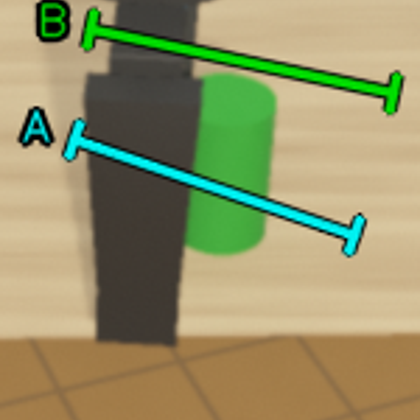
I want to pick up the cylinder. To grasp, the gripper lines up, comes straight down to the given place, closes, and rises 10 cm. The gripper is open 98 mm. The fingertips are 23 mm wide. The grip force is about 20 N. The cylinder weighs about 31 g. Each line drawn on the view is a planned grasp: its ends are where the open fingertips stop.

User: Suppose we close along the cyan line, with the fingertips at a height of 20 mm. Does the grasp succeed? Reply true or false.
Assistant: true
